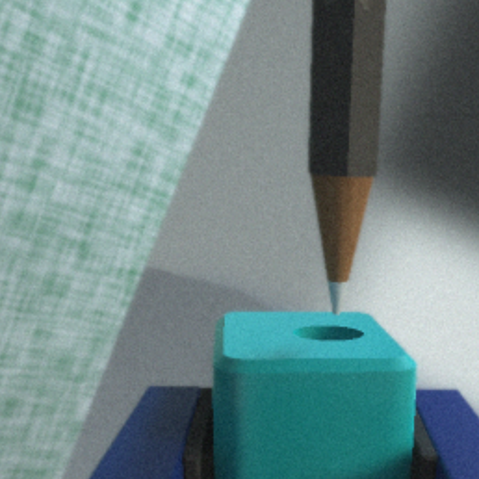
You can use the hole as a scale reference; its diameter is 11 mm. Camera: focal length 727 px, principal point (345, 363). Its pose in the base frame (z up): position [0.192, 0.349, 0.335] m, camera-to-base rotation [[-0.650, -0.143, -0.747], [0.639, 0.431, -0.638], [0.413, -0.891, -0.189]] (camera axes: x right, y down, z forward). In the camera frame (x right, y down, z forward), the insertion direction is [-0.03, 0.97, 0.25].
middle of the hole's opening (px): (328, 332)
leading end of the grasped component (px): (336, 313)
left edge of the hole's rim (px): (293, 331)
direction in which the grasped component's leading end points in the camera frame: [-0.04, 0.95, 0.31]
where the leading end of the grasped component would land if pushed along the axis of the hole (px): (335, 344)
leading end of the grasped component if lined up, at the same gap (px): (329, 304)
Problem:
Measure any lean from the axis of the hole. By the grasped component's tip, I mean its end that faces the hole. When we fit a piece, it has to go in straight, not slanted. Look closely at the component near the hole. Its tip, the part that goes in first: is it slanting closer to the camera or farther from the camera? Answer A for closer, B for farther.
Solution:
B
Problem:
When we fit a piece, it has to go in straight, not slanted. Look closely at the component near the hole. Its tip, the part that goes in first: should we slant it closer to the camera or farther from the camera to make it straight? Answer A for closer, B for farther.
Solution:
A
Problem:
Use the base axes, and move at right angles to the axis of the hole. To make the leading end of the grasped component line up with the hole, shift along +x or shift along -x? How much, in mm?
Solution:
-x, 4.4 mm
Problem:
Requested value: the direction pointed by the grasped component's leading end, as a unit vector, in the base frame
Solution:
[-0.34, 0.19, -0.92]
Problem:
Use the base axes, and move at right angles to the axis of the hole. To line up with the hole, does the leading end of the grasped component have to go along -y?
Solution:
yes
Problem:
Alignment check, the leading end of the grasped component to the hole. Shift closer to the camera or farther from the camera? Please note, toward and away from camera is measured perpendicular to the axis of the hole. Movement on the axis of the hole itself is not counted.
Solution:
farther
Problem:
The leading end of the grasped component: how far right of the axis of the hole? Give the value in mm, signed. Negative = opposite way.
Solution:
1.1
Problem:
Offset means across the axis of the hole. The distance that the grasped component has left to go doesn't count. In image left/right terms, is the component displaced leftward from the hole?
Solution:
No
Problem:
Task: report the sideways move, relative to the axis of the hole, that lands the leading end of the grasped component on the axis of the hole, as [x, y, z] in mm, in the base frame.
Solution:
[-4.4, -6.3, -0.1]
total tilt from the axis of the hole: 3°
